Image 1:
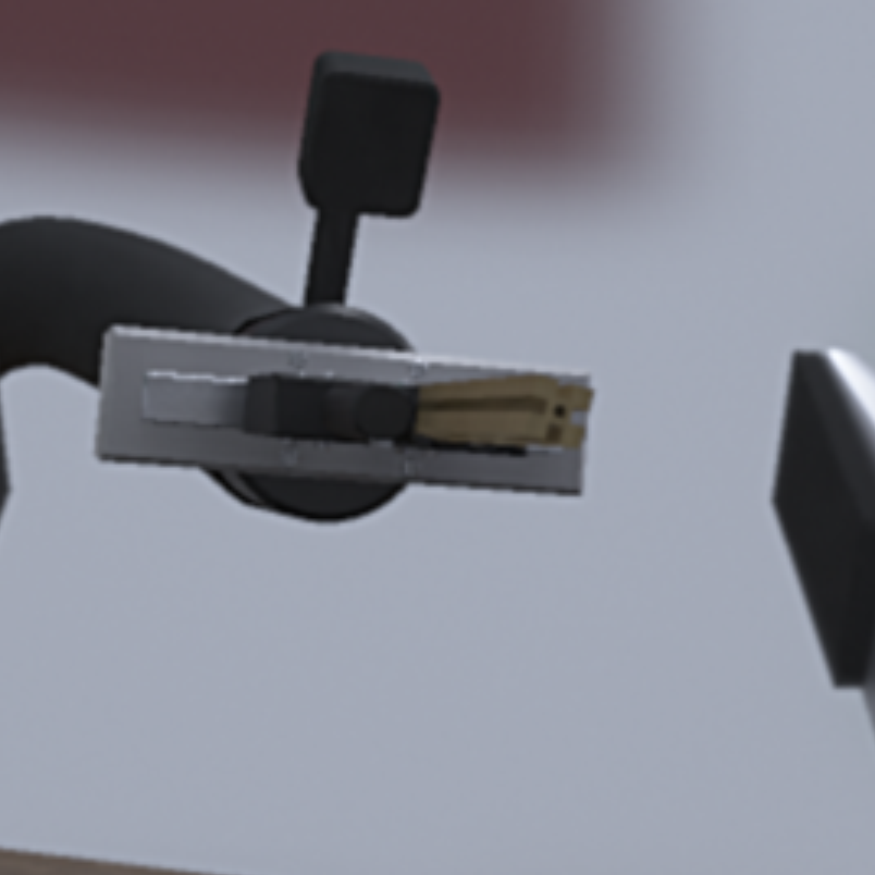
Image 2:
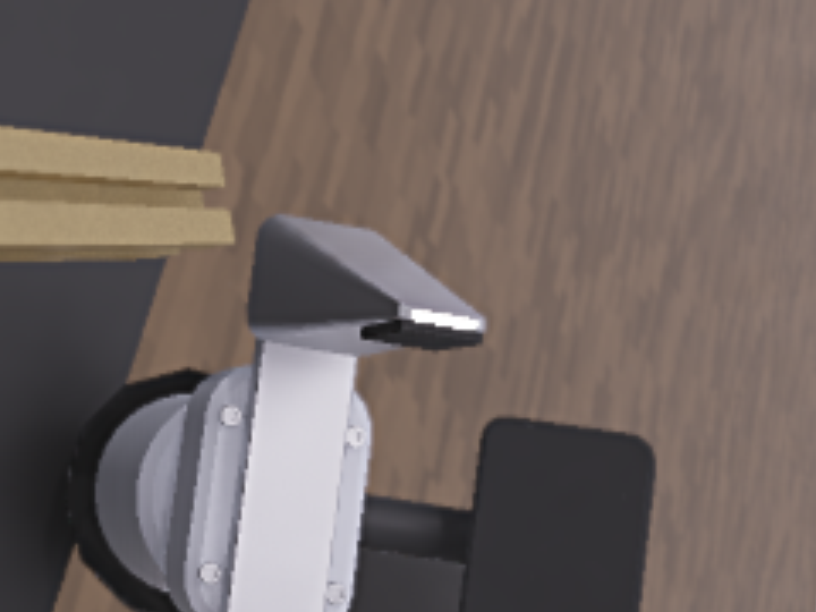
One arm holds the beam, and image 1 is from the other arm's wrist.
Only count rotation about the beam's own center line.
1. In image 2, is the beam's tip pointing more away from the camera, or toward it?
away

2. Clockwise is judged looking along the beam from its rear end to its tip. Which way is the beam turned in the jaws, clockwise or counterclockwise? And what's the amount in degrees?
11° counterclockwise

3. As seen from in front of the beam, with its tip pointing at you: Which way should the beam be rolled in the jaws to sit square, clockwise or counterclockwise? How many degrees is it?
11° counterclockwise
